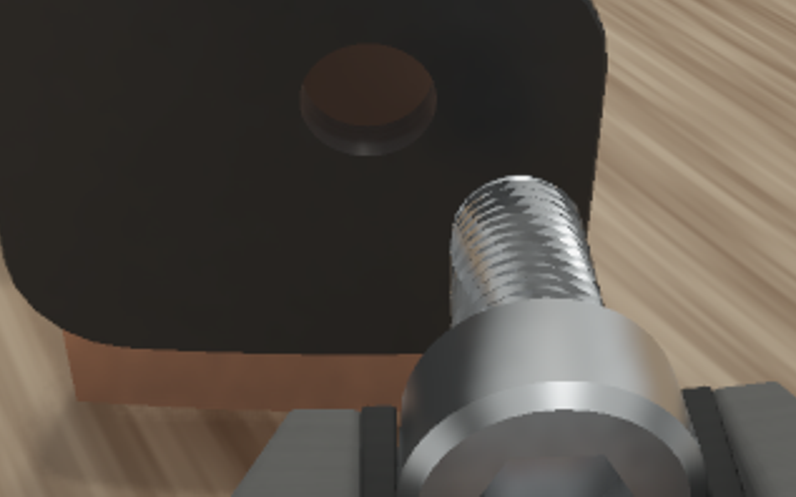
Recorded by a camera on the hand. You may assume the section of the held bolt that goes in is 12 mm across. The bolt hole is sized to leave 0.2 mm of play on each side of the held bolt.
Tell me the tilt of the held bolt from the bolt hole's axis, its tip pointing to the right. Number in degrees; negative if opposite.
3
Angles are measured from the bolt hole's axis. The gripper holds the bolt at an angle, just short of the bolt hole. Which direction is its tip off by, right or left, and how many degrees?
Right, 3 degrees
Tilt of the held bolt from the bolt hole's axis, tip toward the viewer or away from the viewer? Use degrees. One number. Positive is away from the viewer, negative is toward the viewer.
15
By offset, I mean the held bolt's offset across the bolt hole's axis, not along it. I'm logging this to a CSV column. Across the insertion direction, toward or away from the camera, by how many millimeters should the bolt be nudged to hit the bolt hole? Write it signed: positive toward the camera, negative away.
10.6
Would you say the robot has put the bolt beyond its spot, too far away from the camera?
Yes
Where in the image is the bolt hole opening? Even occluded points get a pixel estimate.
(368, 101)
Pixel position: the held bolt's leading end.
(516, 231)
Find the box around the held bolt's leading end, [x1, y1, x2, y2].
[452, 174, 580, 286]
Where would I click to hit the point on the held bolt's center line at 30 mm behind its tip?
(540, 413)
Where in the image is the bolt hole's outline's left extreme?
(300, 108)
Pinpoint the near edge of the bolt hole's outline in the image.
(359, 44)
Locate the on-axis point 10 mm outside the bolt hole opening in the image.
(369, 166)
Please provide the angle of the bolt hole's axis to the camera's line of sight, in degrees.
34°
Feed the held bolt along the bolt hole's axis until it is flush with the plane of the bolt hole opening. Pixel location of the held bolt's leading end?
(506, 177)
